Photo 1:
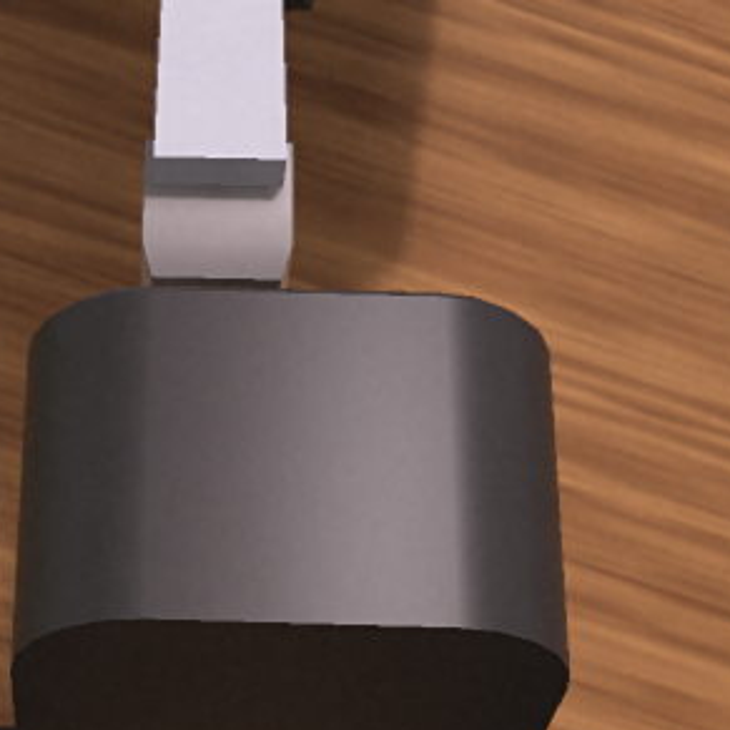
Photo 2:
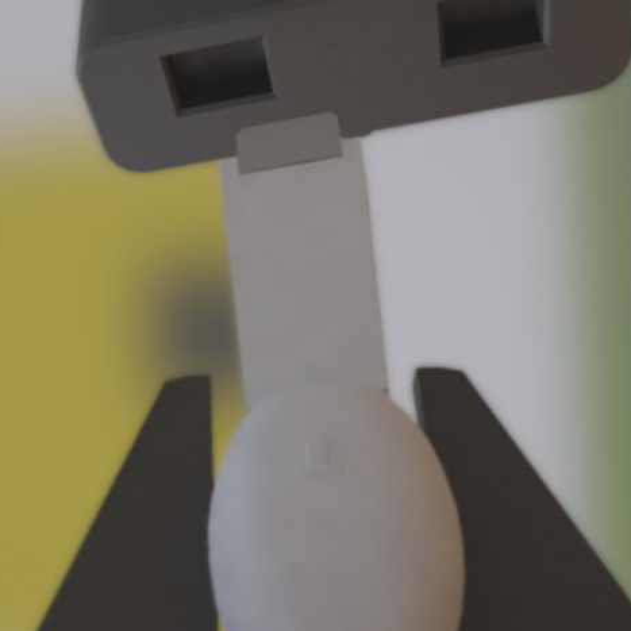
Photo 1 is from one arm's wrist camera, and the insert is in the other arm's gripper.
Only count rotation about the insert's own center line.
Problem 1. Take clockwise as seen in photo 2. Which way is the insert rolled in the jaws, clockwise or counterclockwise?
counterclockwise

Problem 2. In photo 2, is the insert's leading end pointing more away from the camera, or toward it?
away

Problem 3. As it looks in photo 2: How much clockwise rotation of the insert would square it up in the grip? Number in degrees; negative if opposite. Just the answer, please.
11

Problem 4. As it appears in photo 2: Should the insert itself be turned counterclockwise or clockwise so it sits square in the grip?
clockwise

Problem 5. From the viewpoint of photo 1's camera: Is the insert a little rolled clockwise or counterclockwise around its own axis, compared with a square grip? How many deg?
11 degrees clockwise
